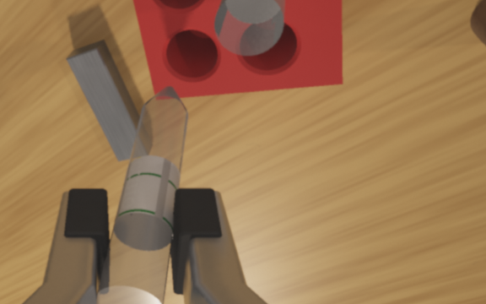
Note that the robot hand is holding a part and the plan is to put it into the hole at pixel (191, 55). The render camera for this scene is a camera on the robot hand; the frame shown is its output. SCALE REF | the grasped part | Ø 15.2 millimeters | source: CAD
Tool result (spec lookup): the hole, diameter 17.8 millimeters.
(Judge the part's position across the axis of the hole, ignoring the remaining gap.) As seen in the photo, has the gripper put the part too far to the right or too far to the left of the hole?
It has put it too far to the left.
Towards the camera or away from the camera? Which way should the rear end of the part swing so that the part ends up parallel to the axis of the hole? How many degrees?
towards, 5°
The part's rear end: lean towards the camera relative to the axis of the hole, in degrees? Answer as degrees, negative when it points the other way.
-5
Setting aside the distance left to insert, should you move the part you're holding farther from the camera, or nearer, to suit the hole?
Nearer
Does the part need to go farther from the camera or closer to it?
Closer to the camera, by 10.8 mm.
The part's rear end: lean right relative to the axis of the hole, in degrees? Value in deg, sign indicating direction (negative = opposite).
7
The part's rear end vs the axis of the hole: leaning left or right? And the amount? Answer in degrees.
right, 7°
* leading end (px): (169, 90)
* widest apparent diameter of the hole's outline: 52 px
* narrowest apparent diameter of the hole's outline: 48 px
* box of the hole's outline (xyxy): [165, 30, 217, 79]
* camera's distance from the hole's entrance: 17.5 cm
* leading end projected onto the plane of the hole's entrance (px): (173, 79)
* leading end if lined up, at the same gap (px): (186, 66)
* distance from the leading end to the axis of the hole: 11.1 mm
